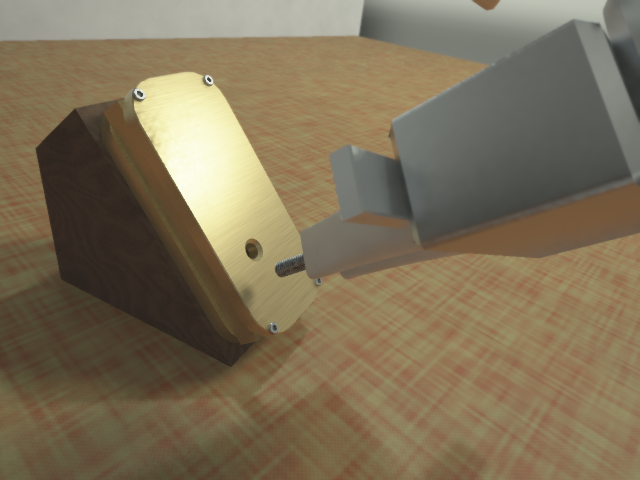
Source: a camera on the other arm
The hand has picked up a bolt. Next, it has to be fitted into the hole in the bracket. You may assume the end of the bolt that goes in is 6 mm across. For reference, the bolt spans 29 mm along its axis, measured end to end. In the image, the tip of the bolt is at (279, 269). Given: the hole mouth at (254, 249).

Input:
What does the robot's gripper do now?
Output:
Shift the bolt 10.4 mm up in the image and 2.9 mm away from the camera. Then push it straight in.
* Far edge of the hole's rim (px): (259, 248)
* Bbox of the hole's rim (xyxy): [247, 241, 260, 258]
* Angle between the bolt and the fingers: 6°
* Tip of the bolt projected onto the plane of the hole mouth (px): (258, 277)
